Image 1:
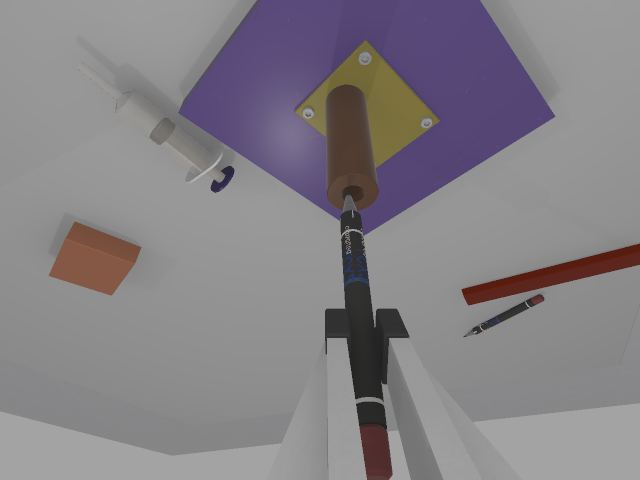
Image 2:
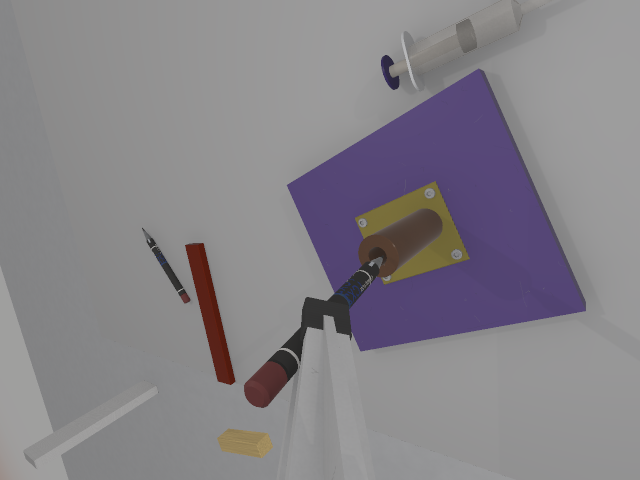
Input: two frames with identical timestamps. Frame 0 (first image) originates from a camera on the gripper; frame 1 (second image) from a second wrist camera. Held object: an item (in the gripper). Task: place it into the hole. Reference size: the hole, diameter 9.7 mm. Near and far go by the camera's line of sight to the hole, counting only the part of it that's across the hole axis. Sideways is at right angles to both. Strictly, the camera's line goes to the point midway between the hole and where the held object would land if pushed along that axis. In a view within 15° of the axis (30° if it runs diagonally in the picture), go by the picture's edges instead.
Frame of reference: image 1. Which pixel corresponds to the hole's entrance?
(352, 194)

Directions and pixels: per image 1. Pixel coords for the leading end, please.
(348, 190)

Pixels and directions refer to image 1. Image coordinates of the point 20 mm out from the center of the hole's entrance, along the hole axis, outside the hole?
(355, 230)

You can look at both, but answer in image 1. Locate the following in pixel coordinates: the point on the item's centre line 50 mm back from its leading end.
(356, 284)

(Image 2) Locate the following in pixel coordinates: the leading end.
(383, 256)

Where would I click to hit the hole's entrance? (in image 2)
(377, 256)

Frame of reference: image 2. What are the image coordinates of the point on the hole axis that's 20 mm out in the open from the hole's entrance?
(357, 269)

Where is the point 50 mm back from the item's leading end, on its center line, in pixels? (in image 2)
(340, 302)

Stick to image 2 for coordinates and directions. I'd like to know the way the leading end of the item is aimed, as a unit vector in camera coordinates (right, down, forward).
[0.45, -0.30, 0.84]

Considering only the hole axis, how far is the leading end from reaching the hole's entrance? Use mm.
1.2 mm

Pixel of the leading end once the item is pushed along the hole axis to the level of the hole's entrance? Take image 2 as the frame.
(384, 255)

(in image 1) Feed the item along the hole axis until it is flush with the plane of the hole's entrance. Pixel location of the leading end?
(347, 188)

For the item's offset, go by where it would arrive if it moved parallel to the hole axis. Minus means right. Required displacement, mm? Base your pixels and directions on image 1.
-1.9 mm

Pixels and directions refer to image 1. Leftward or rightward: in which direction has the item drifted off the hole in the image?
Leftward

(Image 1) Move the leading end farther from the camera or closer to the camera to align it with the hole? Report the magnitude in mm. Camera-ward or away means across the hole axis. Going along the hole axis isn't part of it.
farther, 3.2 mm

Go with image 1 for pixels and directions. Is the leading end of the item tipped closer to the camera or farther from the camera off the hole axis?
farther

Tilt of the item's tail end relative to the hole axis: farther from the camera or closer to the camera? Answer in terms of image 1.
closer

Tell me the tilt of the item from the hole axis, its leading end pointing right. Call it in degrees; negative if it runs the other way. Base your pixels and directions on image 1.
-1

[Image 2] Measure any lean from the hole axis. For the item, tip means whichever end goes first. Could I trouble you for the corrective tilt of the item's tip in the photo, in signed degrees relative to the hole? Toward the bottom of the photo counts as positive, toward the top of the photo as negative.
+6°

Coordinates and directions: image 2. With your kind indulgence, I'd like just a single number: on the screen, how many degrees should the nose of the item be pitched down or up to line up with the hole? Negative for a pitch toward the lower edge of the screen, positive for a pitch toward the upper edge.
-6°
